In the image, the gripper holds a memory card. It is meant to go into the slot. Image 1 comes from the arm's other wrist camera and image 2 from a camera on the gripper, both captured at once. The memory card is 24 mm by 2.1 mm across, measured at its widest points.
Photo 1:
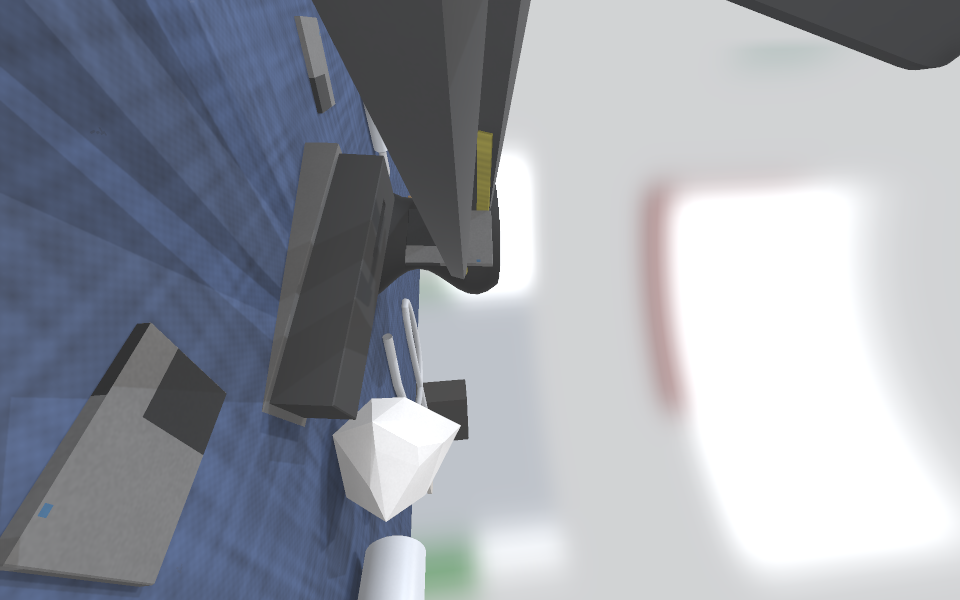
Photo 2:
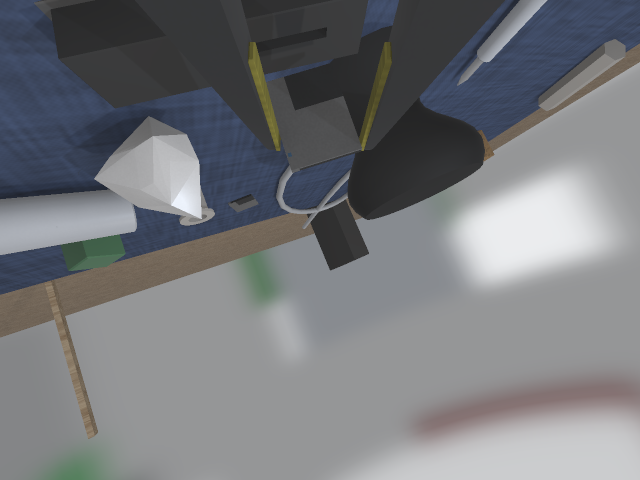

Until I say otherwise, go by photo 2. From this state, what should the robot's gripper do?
Swing the memory card's tail end 3 degrees left, pivoting on its leading end. Shift the memory card 3.9 mm toward the camera. Then push it straight in.

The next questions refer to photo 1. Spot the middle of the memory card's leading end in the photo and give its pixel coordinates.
(407, 236)

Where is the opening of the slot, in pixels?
(379, 229)

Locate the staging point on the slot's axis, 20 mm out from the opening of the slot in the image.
(434, 231)

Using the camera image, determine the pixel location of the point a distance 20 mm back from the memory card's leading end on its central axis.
(460, 237)

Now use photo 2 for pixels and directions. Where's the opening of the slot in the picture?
(288, 40)

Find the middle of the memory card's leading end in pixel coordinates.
(297, 74)

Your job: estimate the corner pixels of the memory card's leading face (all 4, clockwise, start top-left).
(262, 82), (331, 62), (330, 66), (263, 86)

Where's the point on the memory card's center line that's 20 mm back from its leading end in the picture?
(315, 127)

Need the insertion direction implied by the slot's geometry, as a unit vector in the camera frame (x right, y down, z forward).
[-0.26, -0.96, 0.13]

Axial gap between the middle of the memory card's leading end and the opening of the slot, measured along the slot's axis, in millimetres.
9.5 mm

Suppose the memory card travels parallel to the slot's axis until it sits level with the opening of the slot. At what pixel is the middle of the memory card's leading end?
(290, 50)

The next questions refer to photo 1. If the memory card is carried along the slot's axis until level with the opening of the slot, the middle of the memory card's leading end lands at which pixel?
(381, 235)
